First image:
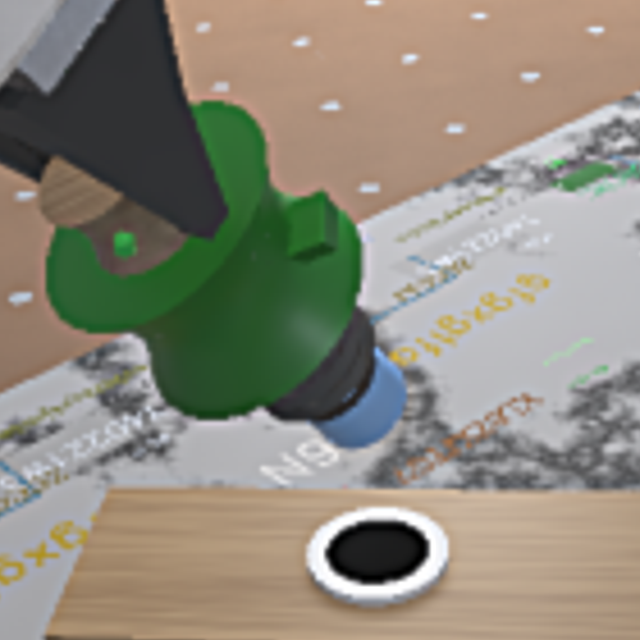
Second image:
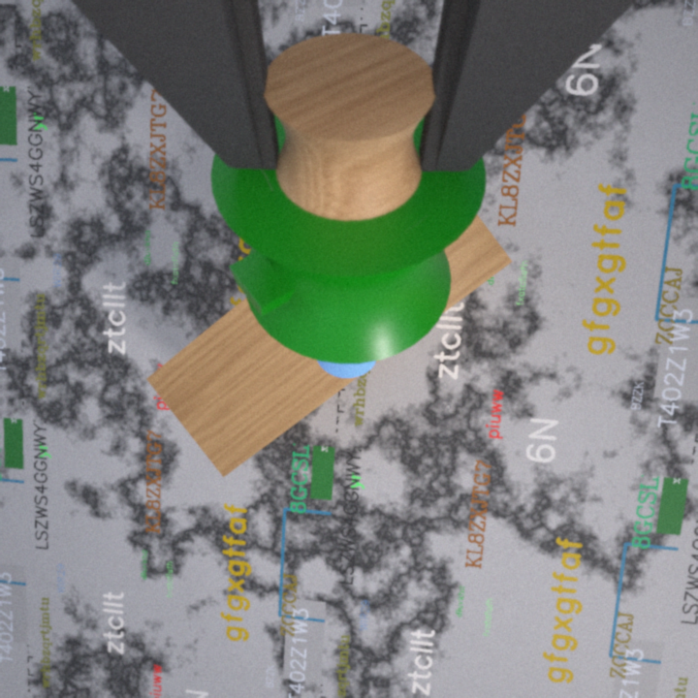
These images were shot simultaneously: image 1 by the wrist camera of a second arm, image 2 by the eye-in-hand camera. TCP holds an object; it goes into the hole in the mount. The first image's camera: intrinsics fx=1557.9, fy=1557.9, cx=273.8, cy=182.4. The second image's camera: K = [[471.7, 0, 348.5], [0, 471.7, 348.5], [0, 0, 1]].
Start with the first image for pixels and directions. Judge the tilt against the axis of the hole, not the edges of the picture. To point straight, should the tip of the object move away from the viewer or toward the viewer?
toward
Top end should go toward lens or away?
away
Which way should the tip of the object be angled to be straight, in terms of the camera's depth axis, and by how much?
Toward the camera, 20.9°
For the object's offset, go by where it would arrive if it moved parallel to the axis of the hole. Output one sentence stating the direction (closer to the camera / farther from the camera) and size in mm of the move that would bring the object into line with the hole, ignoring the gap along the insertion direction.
Move it 11.0 mm closer to the camera.
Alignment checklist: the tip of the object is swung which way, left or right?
right
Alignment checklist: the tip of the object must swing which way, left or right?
left
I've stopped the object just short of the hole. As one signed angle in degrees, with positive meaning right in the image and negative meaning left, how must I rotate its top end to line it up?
28.3°
